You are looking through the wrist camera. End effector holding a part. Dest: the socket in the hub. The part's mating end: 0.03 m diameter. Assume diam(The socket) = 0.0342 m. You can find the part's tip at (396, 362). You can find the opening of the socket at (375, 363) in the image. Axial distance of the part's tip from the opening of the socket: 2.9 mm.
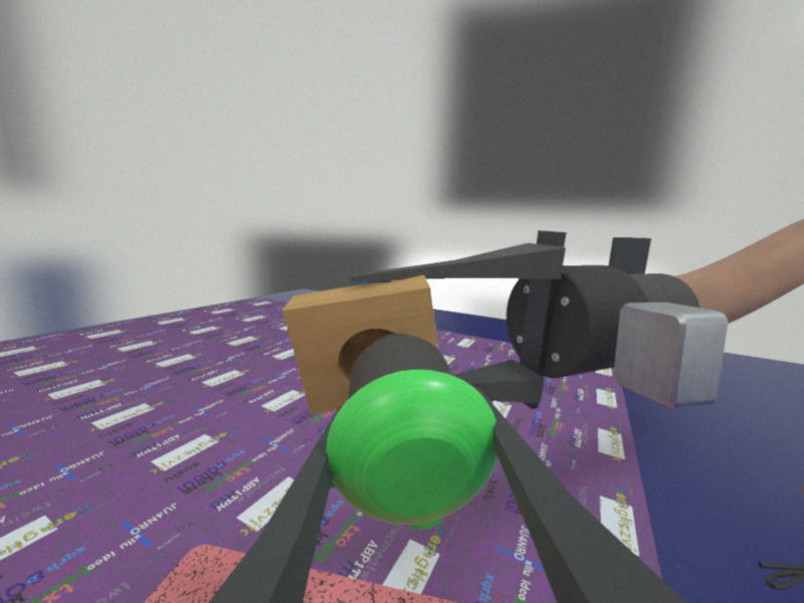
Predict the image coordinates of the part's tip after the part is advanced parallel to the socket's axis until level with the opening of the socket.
(395, 359)
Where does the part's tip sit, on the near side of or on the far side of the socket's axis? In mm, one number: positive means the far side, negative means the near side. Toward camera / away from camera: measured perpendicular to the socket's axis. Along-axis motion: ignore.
-1.1
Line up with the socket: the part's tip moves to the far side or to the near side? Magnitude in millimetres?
far side, 1.1 mm
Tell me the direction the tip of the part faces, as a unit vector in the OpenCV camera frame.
[-0.11, -0.30, 0.95]
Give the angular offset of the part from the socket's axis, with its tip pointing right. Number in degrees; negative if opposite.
-2.6
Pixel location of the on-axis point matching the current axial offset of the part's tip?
(375, 366)
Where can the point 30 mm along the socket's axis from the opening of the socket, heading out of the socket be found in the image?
(375, 402)
